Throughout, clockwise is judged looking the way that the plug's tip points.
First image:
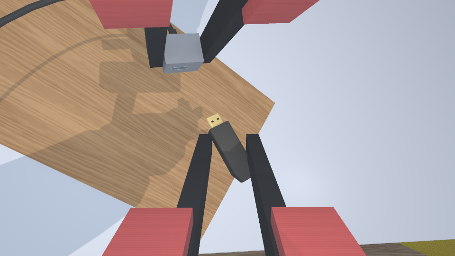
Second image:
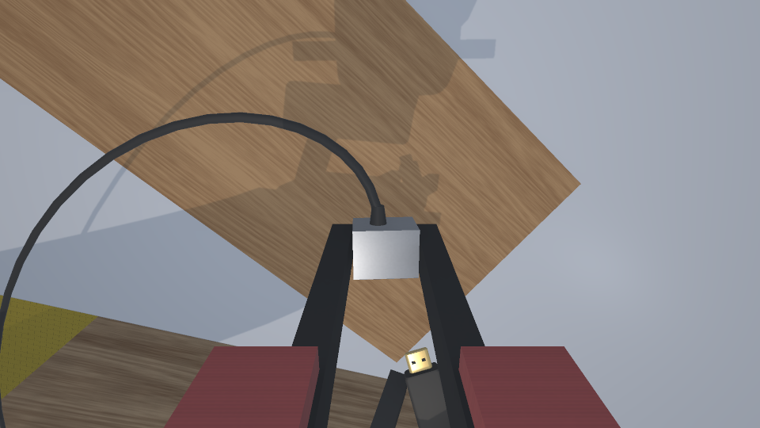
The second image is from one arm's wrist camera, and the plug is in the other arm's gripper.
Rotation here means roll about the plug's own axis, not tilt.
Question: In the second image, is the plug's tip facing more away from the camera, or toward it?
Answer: toward
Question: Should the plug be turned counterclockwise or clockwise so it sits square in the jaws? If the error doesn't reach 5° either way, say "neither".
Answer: counterclockwise
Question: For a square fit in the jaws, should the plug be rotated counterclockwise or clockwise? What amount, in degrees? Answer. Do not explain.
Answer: counterclockwise, 16°
